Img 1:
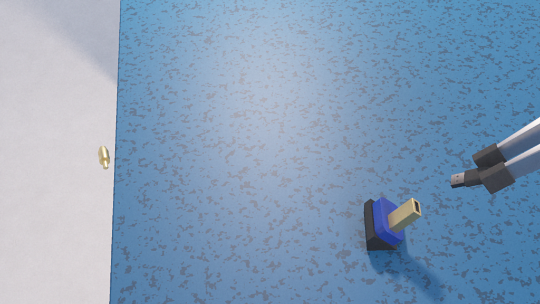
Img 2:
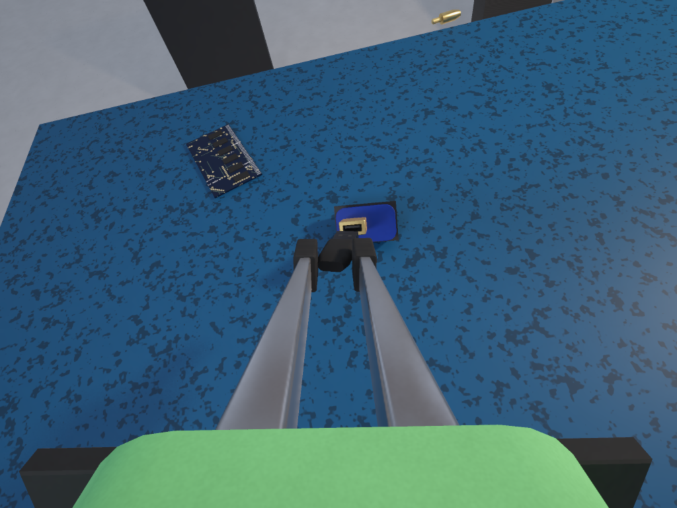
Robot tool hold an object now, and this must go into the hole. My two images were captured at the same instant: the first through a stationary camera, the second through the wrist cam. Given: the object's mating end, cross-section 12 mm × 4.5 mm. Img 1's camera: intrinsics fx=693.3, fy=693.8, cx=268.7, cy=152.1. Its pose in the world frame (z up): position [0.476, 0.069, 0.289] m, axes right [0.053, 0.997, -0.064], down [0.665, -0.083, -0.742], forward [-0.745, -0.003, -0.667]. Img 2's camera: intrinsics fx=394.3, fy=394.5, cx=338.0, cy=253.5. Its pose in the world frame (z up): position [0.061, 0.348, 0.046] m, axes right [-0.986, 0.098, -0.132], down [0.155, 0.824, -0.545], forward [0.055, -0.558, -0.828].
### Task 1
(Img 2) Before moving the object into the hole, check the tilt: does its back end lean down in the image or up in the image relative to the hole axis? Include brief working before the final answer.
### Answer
Leading end at x=347, y=234
30 mm back along its center line: x=333, y=262
If it were straight, that would be at x=343, y=241
The difference has a component of 21.6 px down in the image
At about 2.06 px/mm, that's 21.6 / 2.06 = 10.5 mm
Its back end leans asin(10.5 / 30) = 20° that way, so its leading end points up in the image
So: down
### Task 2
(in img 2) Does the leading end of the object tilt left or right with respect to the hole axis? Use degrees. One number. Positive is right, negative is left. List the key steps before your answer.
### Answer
Leading end at x=347, y=234
30 mm back along its center line: x=333, y=262
If it were straight, that would be at x=343, y=241
The difference has a component of 10.8 px left
At about 2.07 px/mm, that's 10.8 / 2.07 = 5.2 mm
Its back end leans asin(5.2 / 30) = 10° that way, so its leading end points right
So: +10
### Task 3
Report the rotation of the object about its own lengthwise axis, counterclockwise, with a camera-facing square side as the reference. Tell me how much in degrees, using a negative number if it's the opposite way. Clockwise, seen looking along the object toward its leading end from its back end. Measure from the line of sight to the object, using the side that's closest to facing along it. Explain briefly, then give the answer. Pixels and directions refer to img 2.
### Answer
Across its leading end, its midline runs from x=337, y=234 to x=358, y=235
Square to the camera, that would run from x=338, y=229 to x=357, y=239
So it's rolled about 30° counterclockwise
So: +30
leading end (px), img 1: x=451, y=181
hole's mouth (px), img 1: x=417, y=206
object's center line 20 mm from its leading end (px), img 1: x=474, y=177
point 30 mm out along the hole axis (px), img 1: x=443, y=188
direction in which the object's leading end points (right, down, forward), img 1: [-0.82, 0.22, 0.52]
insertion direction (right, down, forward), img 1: [-0.62, 0.56, 0.55]
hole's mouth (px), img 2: x=352, y=228
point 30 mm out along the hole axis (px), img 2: x=349, y=233
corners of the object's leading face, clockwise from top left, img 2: x=337, y=230, x=358, y=231, x=358, y=238, x=337, y=237
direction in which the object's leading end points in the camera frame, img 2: [0.26, -0.49, 0.83]
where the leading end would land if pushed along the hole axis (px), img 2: x=352, y=228
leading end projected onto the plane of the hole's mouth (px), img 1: x=416, y=206
